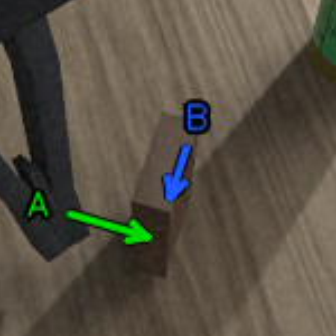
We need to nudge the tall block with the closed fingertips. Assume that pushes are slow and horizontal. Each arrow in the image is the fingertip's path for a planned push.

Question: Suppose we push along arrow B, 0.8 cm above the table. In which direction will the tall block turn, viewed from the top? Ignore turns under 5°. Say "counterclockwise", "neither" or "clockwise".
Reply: neither
